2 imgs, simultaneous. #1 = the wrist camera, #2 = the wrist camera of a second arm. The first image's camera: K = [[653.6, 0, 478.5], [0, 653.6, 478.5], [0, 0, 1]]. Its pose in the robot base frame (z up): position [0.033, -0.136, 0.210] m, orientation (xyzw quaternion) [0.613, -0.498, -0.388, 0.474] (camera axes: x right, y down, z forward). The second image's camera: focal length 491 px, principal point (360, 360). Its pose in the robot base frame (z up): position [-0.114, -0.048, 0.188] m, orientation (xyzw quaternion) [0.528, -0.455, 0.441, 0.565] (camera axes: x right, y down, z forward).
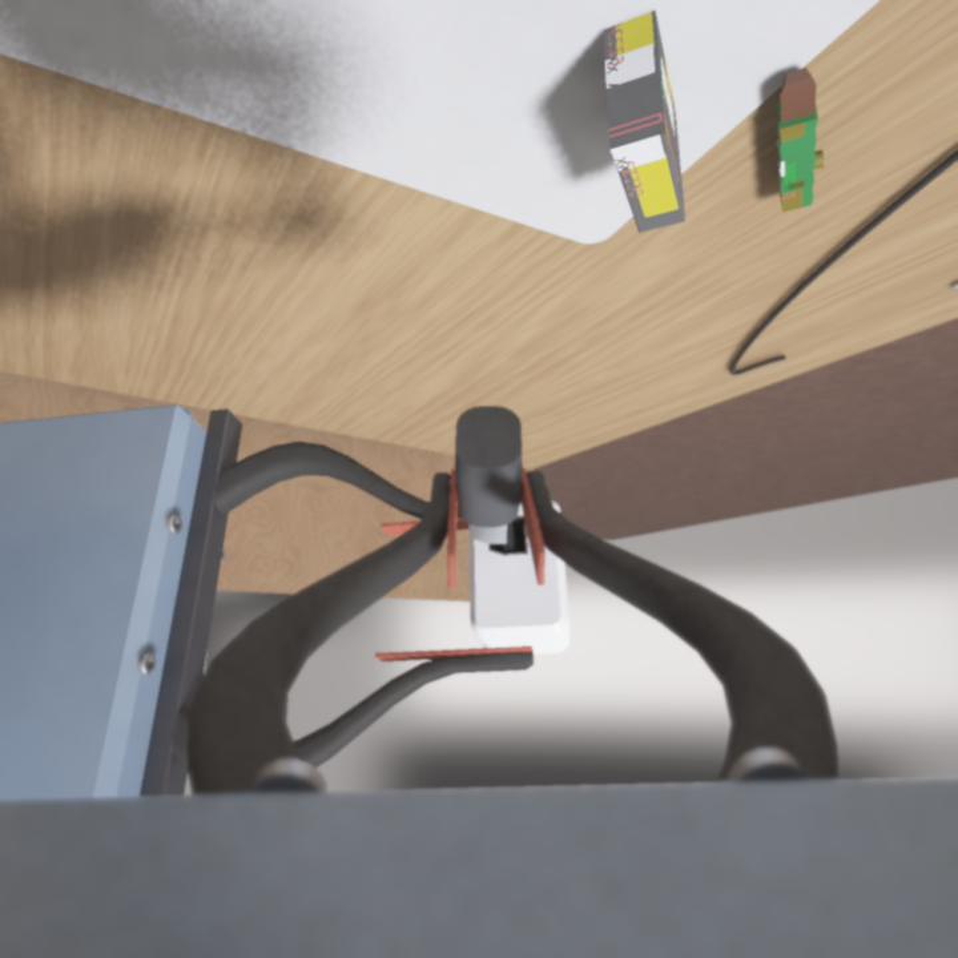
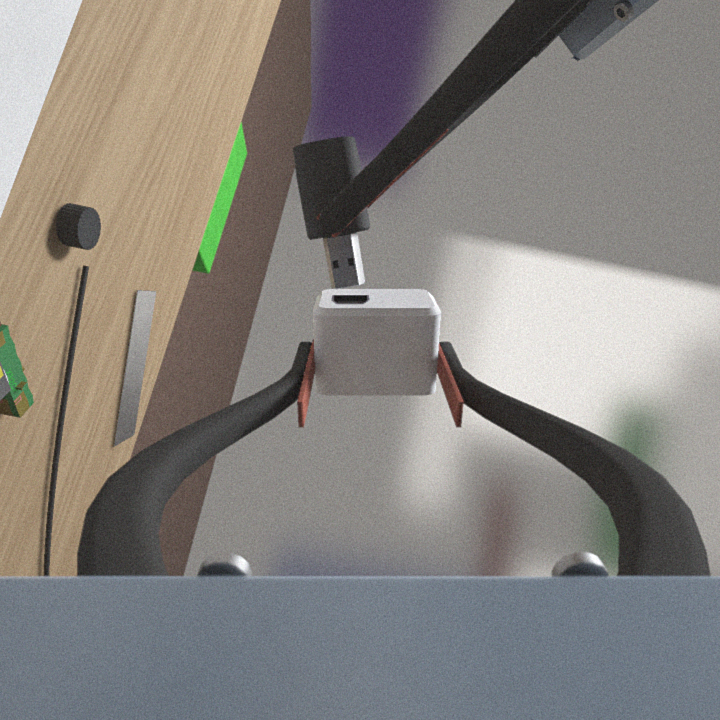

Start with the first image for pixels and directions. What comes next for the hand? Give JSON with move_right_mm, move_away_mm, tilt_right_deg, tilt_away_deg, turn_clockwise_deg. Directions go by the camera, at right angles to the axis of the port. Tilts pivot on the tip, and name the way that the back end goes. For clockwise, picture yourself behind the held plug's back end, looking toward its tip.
{"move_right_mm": 3.4, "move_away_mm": -1.3, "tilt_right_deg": -9, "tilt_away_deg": -7, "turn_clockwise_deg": -1}
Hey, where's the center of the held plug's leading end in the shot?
(488, 527)
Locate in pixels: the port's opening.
(507, 535)
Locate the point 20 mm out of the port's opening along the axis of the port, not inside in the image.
(497, 499)
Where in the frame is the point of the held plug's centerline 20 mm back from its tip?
(488, 474)
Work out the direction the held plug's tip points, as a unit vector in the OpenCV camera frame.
[0.01, 0.57, 0.82]
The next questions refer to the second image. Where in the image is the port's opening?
(350, 299)
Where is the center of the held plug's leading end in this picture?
(348, 285)
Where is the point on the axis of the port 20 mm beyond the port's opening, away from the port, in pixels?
(349, 216)
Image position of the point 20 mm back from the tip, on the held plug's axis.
(333, 199)
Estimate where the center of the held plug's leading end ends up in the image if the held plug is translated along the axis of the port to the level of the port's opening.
(348, 303)
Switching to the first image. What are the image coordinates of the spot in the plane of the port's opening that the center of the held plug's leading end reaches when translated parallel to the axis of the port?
(491, 534)
